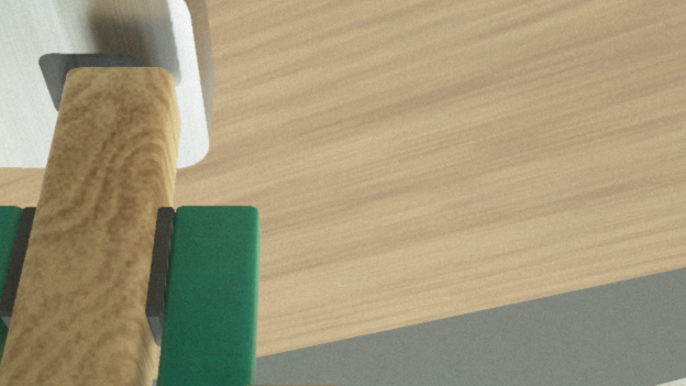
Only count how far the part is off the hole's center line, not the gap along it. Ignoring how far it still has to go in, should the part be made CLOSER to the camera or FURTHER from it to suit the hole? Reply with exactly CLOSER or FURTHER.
FURTHER
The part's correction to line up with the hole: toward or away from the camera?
Away
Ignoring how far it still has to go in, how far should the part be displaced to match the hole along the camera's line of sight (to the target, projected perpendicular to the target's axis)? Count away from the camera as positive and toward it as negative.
+5.2 mm
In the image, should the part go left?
Yes
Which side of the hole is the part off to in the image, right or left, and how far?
Right, 4.8 mm
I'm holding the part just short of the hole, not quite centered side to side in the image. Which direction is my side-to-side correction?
Leftward.
